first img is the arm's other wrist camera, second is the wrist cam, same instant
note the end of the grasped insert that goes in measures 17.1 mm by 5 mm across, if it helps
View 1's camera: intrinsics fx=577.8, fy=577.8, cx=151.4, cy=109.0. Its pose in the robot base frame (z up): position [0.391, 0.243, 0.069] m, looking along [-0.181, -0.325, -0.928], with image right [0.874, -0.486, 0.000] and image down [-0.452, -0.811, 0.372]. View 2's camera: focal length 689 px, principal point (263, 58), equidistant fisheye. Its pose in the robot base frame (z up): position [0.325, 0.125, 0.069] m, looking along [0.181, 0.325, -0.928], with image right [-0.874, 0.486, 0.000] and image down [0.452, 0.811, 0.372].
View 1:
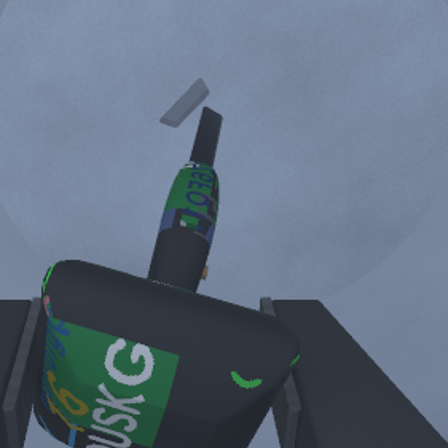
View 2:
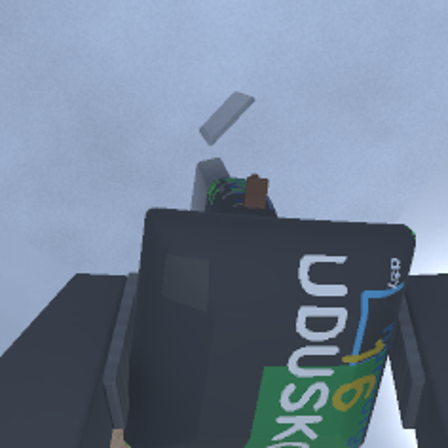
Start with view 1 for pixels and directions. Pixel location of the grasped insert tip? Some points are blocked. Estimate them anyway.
(206, 135)

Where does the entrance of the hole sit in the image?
(185, 105)

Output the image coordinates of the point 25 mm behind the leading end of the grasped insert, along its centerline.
(188, 211)

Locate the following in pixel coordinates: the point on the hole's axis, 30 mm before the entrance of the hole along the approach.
(192, 152)

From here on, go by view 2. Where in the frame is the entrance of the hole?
(224, 117)

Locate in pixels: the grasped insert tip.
(203, 193)

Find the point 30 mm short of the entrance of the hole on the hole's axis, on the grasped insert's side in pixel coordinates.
(217, 182)

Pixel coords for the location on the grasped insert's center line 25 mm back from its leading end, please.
(222, 240)

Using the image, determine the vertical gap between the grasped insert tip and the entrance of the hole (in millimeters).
28.8

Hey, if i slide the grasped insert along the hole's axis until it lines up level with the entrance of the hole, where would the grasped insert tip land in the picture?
(212, 130)

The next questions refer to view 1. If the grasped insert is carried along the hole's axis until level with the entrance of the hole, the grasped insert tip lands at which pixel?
(197, 93)

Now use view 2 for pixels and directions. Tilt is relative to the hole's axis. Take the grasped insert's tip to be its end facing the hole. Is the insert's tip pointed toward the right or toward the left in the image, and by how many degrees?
Toward the left, 10.5°

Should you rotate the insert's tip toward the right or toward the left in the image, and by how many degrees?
Toward the right, 10.5°

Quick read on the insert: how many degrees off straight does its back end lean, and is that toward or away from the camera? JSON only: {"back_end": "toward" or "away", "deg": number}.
{"back_end": "toward", "deg": 14.8}

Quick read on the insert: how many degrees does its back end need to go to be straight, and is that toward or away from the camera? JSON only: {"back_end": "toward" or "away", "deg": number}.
{"back_end": "away", "deg": 14.8}

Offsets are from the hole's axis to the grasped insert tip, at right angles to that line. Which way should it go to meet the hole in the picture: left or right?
Right

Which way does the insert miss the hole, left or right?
left

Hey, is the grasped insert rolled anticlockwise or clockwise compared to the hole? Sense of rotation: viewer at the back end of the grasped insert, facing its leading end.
Anticlockwise

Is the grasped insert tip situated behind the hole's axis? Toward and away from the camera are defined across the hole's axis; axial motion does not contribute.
Yes

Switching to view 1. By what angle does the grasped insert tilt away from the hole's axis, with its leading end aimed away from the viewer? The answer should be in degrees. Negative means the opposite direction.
-10.6
